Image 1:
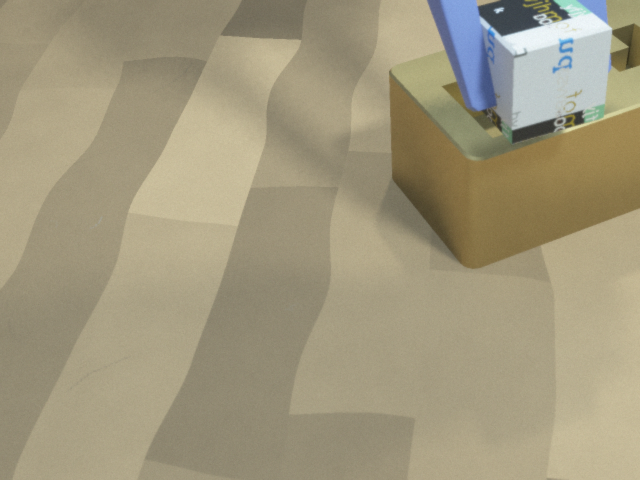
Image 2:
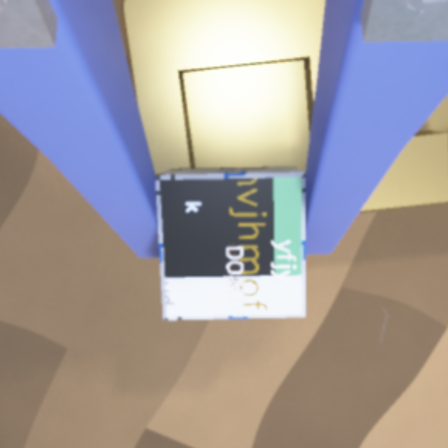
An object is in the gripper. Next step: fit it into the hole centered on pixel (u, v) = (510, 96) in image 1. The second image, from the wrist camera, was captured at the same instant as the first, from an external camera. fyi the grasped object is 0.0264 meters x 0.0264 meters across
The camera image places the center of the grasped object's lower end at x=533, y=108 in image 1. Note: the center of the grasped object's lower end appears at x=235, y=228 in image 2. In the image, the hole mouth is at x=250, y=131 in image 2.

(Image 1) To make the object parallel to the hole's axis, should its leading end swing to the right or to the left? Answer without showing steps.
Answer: Left

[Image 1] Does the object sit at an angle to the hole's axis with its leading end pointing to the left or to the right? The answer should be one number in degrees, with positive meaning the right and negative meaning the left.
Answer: +2

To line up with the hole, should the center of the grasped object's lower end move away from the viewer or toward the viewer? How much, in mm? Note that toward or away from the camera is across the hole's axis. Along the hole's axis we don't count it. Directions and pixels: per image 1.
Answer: Away, 19.5 mm

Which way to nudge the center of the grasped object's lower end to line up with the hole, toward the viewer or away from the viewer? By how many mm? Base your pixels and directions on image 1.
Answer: Away, 19.5 mm

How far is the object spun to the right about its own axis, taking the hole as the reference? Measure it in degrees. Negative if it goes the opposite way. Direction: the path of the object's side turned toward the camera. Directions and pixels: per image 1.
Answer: -5

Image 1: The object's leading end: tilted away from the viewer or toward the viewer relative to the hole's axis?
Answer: Toward

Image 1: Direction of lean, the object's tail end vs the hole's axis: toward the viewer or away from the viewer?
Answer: Away

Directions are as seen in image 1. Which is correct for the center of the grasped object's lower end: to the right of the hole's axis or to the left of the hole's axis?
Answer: Right

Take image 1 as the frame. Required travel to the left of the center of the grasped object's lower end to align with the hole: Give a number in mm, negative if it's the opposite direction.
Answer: +6.6
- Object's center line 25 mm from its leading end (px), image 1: x=537, y=24
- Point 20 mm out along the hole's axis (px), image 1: x=514, y=36
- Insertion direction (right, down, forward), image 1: [0.07, 0.73, 0.67]
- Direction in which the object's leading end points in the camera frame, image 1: [0.10, 0.76, 0.64]
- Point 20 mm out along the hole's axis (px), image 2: x=252, y=135
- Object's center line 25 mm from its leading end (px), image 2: x=232, y=246
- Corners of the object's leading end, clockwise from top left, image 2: x=176, y=172, x=291, y=170, x=292, y=282, x=181, y=284
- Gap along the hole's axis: 9.9 mm
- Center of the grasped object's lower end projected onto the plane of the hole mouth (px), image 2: x=235, y=220
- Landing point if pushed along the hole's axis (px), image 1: x=530, y=138

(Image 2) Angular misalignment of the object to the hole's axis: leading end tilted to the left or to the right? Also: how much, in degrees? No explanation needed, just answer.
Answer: Right, 1°
